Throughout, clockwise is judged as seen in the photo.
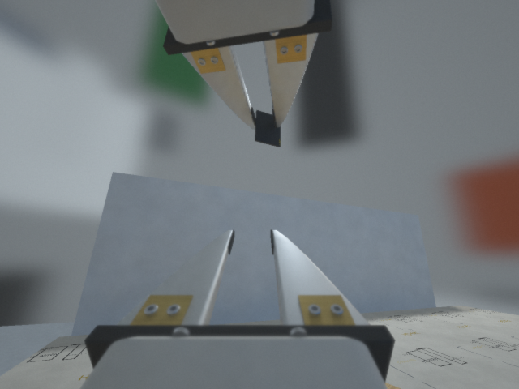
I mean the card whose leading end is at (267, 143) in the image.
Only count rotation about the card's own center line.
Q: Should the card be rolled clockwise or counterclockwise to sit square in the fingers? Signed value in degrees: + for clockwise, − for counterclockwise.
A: -31
